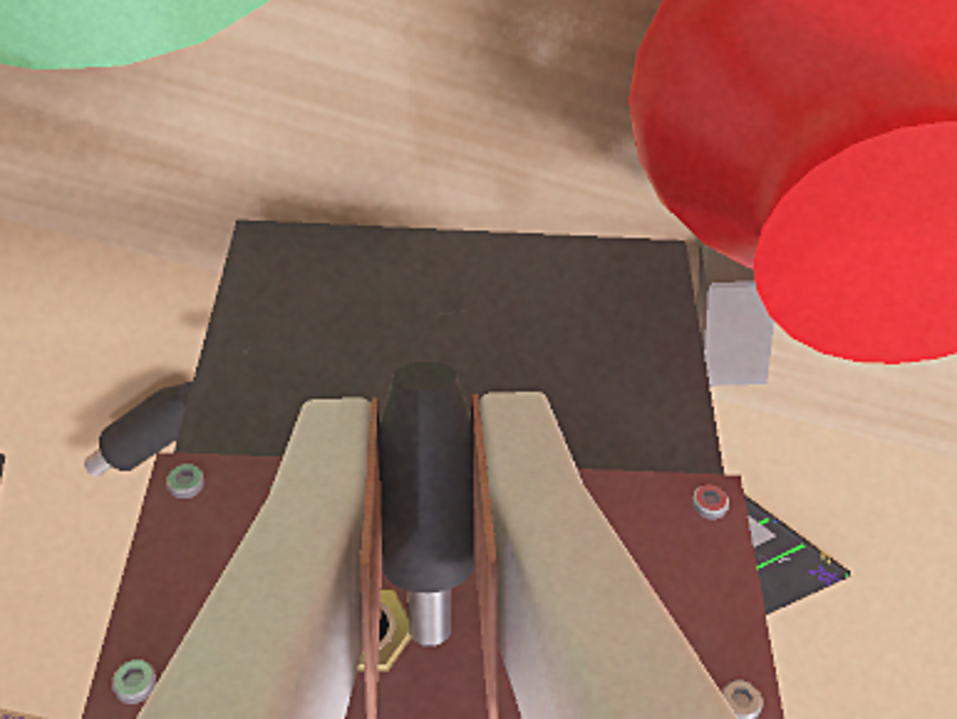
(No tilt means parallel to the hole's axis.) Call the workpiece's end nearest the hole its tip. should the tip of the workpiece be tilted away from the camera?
yes
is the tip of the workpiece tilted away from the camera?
no
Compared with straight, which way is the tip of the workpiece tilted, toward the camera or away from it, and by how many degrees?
Toward the camera, 22.0°
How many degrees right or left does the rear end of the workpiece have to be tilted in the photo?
1.7° right.
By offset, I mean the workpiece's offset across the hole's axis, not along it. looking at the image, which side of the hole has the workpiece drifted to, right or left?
right
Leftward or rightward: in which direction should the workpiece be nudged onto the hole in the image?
Leftward
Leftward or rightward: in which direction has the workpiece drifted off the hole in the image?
Rightward
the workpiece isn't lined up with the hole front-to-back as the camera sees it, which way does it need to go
back, away from the camera
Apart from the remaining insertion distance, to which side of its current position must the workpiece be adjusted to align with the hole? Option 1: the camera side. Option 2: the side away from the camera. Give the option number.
2
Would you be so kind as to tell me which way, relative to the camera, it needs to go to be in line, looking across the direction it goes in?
Away from the camera
